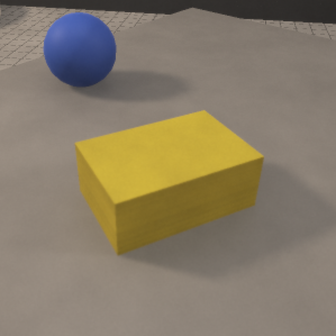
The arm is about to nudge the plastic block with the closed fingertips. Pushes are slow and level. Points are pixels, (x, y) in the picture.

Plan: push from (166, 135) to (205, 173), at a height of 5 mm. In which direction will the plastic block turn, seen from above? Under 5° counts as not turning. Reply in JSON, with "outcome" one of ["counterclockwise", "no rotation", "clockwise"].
{"outcome": "clockwise"}
